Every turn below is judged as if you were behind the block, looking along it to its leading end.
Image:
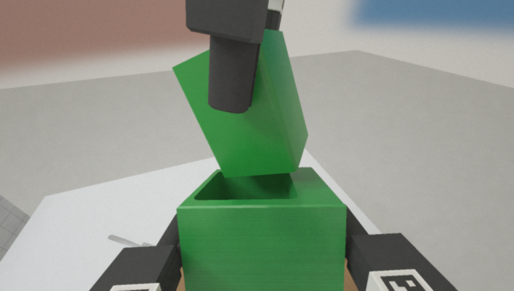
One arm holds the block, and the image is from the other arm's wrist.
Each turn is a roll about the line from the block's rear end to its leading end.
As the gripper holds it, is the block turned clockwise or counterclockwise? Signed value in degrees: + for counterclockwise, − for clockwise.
-11
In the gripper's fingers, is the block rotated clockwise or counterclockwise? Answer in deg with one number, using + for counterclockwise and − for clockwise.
-11
